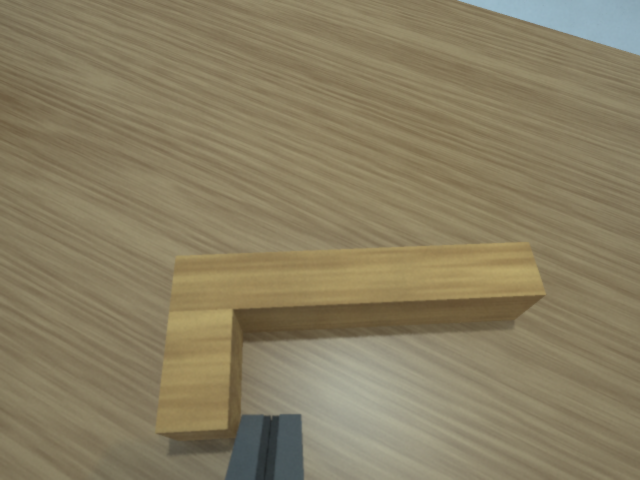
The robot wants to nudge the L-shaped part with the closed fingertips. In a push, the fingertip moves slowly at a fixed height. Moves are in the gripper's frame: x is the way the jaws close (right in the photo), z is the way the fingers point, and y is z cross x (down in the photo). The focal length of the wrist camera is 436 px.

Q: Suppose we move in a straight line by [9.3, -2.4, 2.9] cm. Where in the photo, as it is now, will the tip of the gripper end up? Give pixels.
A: [572, 297]

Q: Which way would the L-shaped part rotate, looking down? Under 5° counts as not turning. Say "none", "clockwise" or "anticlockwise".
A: none

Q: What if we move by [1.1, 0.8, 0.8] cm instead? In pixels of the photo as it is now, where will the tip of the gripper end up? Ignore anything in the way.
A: [311, 427]

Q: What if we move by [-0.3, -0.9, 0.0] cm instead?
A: [261, 401]
